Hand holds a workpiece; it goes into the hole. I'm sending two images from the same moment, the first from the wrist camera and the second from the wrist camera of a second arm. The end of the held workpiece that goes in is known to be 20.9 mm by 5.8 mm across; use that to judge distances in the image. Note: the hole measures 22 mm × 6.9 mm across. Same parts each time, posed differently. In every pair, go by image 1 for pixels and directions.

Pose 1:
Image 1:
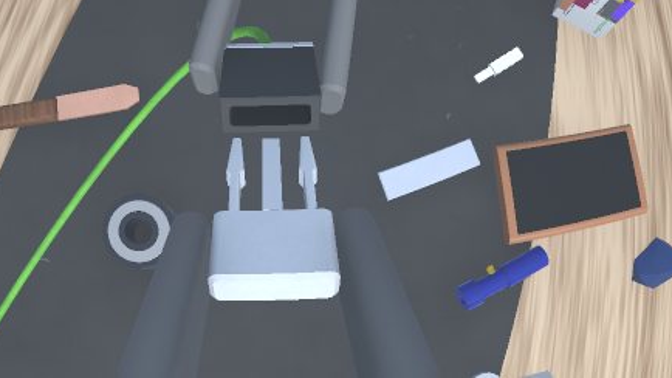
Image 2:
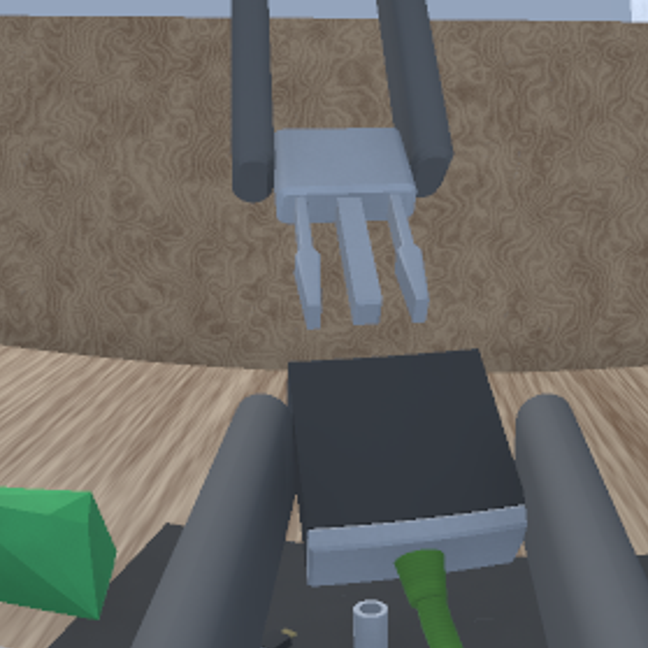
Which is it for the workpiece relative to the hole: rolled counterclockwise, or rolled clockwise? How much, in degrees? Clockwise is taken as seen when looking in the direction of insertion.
0 degrees
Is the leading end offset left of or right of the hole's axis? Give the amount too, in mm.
0.0 mm
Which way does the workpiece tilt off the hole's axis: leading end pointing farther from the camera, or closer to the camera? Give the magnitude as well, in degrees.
0 degrees

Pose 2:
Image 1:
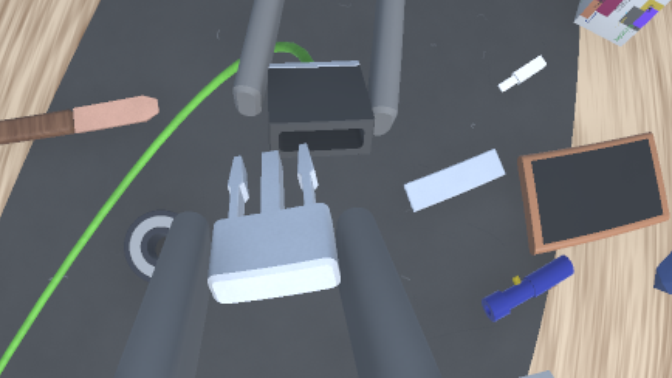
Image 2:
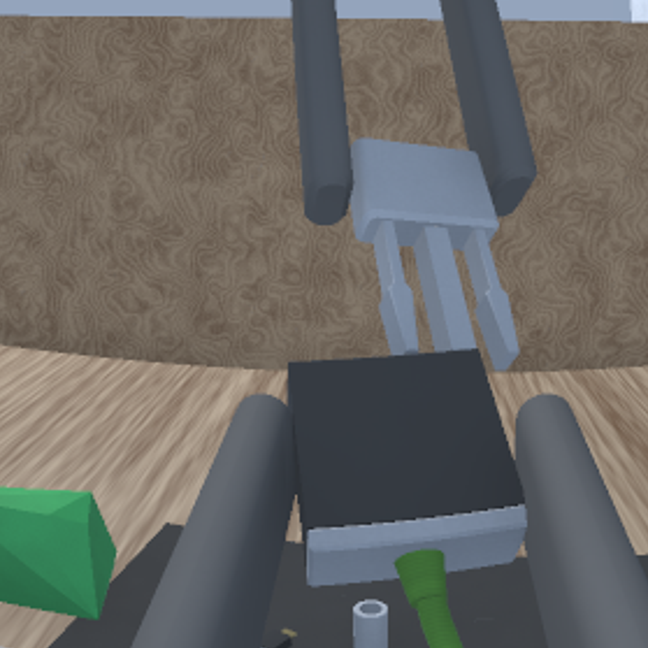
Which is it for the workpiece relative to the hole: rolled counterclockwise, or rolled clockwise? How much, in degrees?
Counterclockwise, 12 degrees
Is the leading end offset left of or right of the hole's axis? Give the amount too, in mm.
Left, 12.9 mm
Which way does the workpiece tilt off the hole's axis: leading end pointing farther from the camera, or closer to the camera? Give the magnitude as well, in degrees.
Farther, 7 degrees

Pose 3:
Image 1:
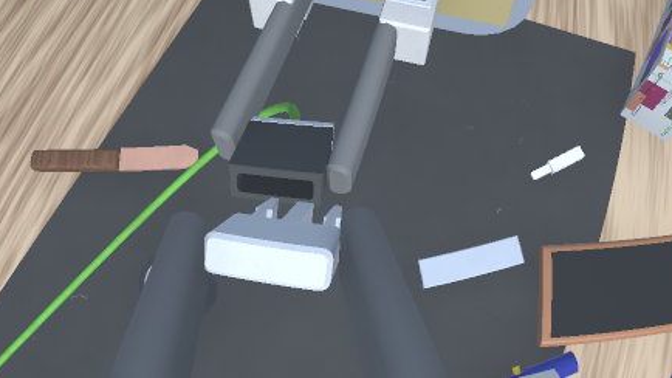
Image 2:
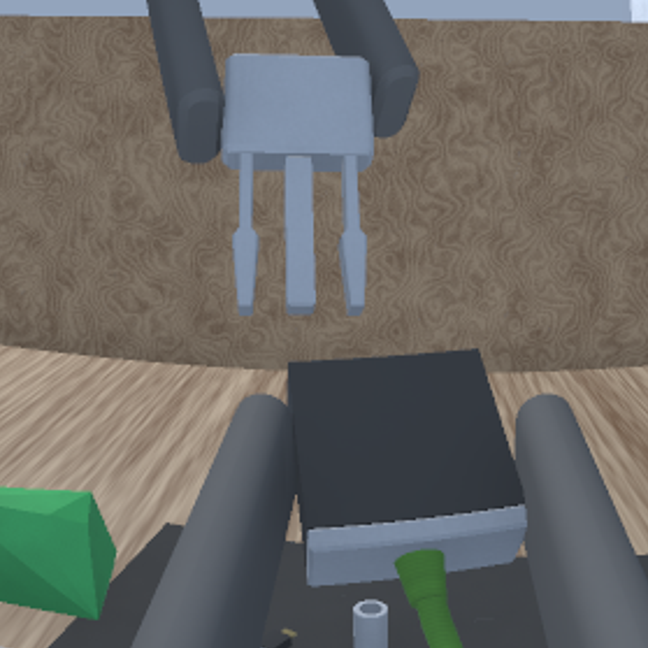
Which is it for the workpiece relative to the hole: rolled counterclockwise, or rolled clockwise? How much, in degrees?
0 degrees
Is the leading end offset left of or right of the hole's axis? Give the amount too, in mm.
Right, 9.9 mm
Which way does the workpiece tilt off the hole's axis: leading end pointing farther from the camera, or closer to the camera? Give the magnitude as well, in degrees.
Farther, 25 degrees

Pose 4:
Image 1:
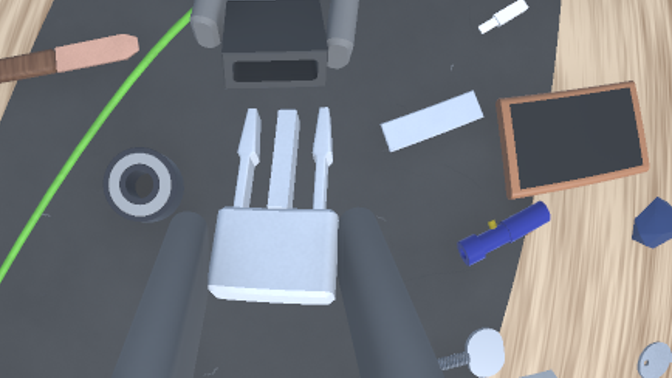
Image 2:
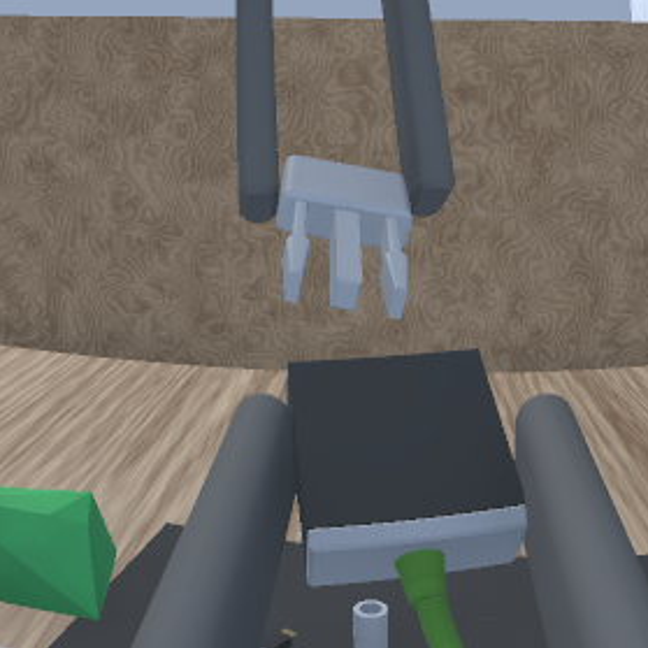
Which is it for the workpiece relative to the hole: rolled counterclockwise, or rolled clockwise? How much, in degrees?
Counterclockwise, 9 degrees
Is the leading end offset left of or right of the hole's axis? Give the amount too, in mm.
Right, 2.9 mm
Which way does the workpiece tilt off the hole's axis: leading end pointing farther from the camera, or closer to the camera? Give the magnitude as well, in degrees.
Closer, 15 degrees

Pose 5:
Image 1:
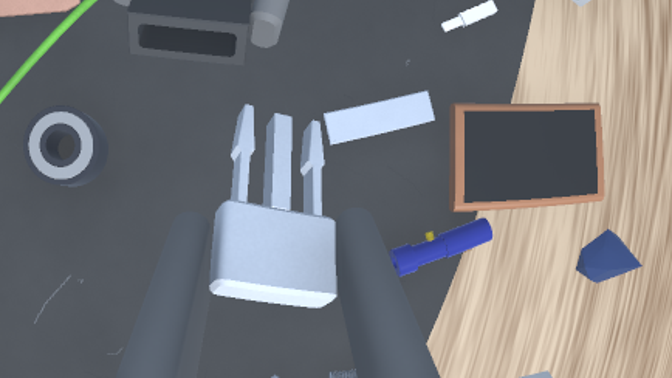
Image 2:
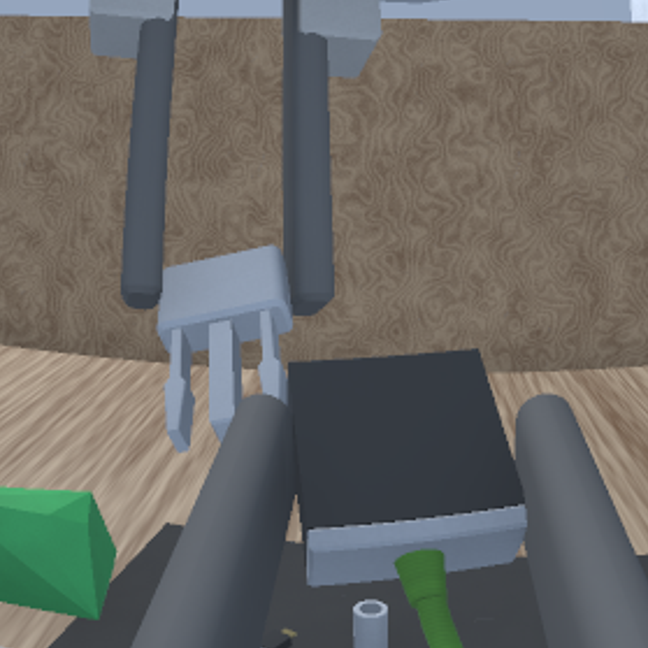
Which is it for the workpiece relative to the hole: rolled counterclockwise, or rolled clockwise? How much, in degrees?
Clockwise, 14 degrees
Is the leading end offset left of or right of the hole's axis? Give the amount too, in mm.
Right, 22.8 mm
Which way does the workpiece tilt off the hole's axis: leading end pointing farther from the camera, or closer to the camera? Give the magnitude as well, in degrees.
Closer, 9 degrees
